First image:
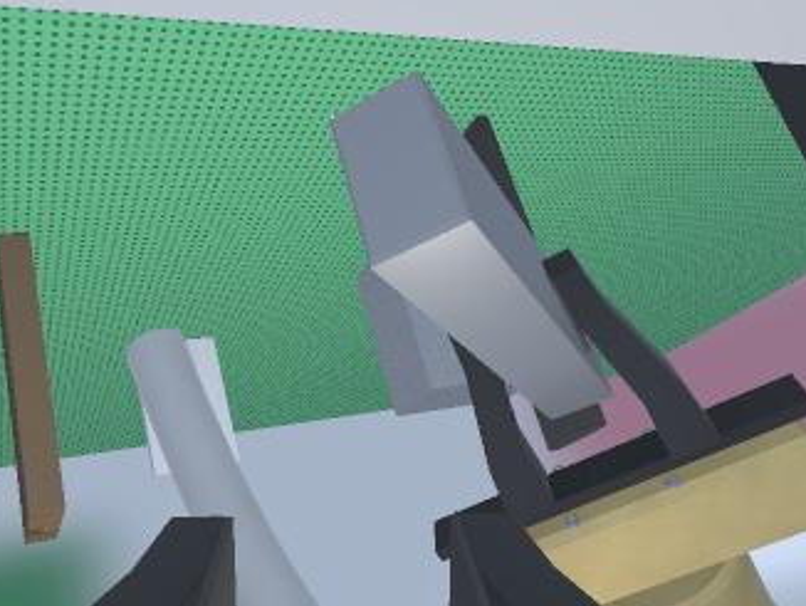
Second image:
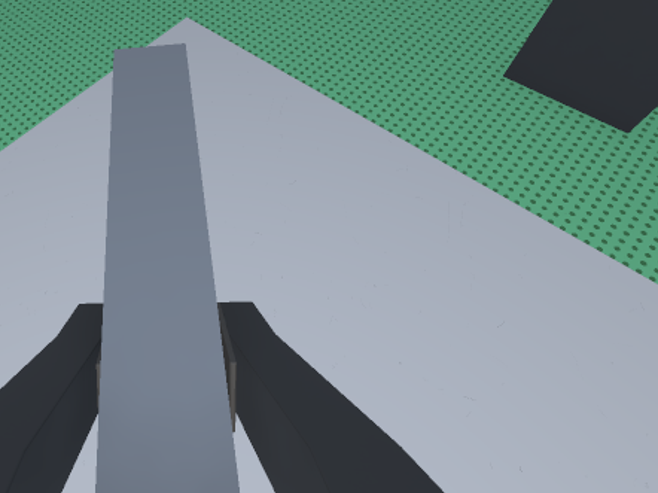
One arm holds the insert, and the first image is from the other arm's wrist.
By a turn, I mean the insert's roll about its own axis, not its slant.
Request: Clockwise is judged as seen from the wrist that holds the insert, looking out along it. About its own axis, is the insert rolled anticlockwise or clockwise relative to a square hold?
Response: anticlockwise
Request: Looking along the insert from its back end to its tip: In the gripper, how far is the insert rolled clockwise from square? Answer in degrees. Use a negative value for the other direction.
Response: -3.8
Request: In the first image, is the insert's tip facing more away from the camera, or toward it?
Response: toward
